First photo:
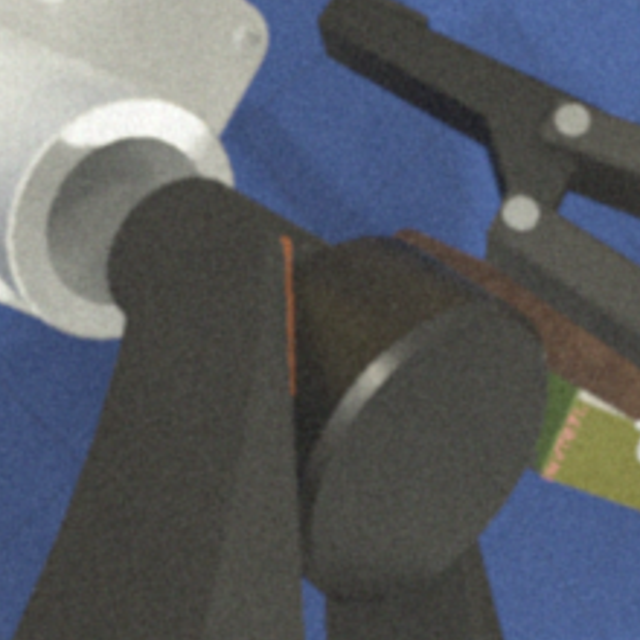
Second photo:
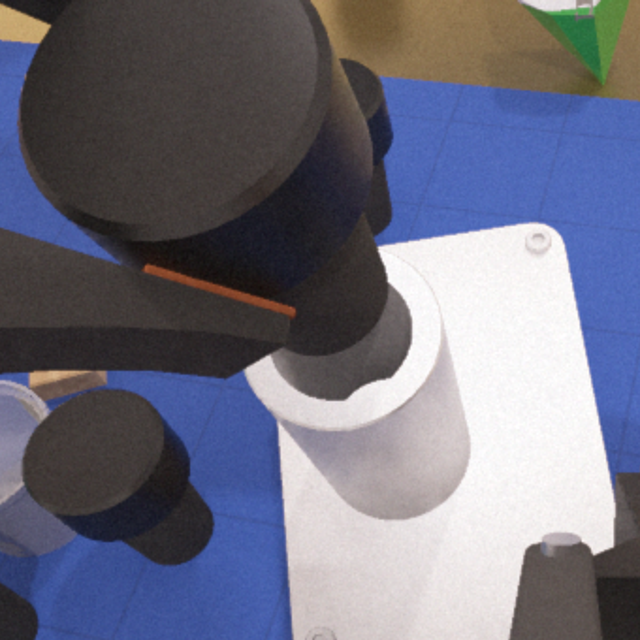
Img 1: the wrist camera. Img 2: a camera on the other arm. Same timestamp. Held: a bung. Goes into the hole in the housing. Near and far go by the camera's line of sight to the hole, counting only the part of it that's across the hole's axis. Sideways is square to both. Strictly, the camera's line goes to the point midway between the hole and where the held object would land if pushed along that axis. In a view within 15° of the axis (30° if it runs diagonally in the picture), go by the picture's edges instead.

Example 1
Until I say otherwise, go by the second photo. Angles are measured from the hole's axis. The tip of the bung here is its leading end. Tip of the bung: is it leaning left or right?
Right.
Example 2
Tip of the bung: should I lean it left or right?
Left.
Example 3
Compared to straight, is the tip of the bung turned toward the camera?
No
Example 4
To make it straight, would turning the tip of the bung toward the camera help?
Yes
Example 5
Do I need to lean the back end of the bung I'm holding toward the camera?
No.
